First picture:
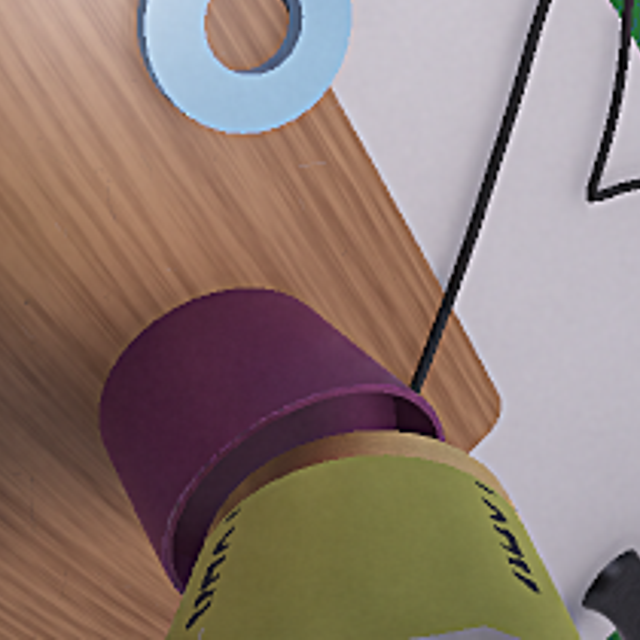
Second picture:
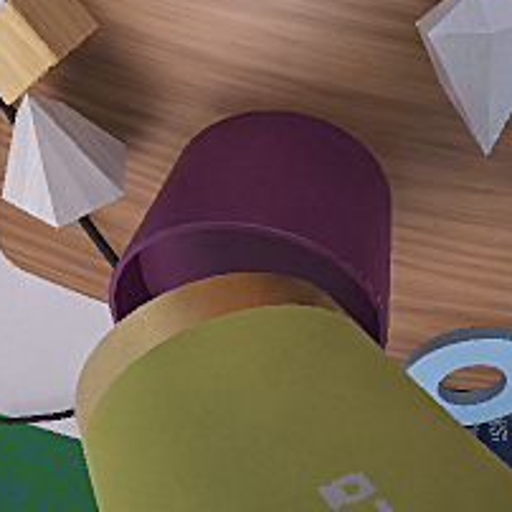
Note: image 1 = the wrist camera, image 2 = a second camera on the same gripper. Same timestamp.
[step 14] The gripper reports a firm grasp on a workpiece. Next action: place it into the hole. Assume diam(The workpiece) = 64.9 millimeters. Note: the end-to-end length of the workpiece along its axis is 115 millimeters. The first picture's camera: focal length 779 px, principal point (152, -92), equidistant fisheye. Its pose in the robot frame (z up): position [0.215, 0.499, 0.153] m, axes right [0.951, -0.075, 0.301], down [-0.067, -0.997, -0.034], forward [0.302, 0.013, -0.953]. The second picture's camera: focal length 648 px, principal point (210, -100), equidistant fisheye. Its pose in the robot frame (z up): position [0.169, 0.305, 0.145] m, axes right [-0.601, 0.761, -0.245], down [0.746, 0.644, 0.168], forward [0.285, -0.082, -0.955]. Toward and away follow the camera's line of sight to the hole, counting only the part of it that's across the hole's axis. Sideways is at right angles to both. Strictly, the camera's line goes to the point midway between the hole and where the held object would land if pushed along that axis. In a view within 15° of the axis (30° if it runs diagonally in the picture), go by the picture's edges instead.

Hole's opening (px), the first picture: (315, 512)
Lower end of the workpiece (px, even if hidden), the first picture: (361, 561)
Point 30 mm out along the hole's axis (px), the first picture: (386, 593)
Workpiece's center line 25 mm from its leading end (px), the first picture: (363, 623)
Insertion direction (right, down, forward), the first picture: [-0.30, 0.03, 0.95]
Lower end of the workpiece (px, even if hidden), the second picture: (218, 384)
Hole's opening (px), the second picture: (243, 330)
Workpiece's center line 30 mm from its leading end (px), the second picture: (270, 472)
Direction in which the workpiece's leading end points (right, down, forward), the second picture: [-0.31, 0.01, 0.95]
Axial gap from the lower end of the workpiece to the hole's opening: 18.2 mm
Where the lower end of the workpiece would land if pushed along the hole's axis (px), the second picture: (236, 330)
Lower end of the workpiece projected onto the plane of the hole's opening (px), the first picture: (320, 514)
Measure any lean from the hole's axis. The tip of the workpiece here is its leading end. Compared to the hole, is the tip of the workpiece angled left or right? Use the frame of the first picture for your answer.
Right.
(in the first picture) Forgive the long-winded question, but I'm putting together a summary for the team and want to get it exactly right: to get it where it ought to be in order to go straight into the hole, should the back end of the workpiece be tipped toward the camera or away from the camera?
Away
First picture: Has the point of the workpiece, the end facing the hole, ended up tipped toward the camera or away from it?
Away from it
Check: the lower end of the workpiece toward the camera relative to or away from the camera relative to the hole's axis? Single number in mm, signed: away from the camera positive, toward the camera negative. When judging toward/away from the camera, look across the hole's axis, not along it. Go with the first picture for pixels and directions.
1.6
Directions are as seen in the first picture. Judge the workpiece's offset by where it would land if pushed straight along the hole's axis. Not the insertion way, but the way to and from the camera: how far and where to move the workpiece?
1.6 mm closer to the camera
